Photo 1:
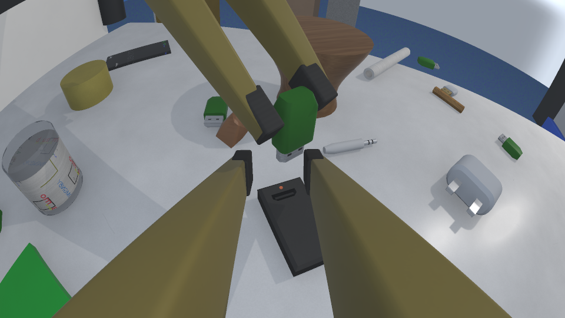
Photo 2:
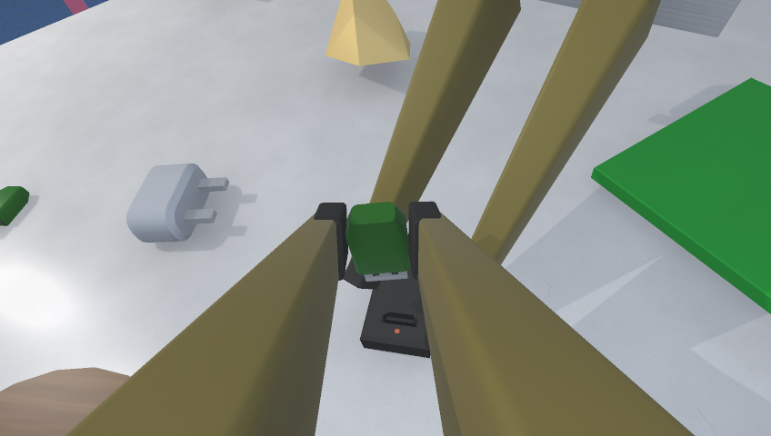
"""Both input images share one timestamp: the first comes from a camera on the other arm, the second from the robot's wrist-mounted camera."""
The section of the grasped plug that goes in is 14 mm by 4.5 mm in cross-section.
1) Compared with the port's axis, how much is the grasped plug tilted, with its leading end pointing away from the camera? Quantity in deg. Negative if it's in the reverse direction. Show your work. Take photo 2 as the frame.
If it were straight, the grasped plug would be seen about 32° from end-on
It's seen about 31° from end-on
Its top leans 32 - 31 = 1° towards the camera, so its leading end points away from the camera
So: +1
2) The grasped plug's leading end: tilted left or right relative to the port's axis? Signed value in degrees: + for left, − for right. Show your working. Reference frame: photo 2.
Leading end at [386, 274]
30 mm back along its center line: [374, 220]
If it were straight, that would be at [370, 220]
The difference has a component of 3.8 px right
At about 3.53 px/mm, that's 3.8 / 3.53 = 1.1 mm
Its top leans asin(1.1 / 30) = 2° that way, so its leading end points left
So: +2
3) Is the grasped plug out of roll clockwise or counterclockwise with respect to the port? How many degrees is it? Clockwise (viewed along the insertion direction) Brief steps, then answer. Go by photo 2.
Across its leading end, its midline runs from [366, 276] to [407, 273]
Matched to the port, that would run from [366, 272] to [407, 277]
So it's rolled about 13° counterclockwise
So: 13 degrees counterclockwise
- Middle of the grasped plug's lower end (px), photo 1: [291, 155]
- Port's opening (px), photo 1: [284, 194]
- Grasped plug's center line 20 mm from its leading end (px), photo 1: [294, 121]
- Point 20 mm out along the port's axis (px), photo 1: [287, 172]
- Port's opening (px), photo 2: [399, 319]
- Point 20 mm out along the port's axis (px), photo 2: [392, 295]
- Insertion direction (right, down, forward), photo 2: [0.16, 0.61, 0.77]
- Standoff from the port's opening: 33.0 mm
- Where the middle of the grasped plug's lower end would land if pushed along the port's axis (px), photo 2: [399, 317]
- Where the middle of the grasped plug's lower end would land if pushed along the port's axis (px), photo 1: [285, 195]
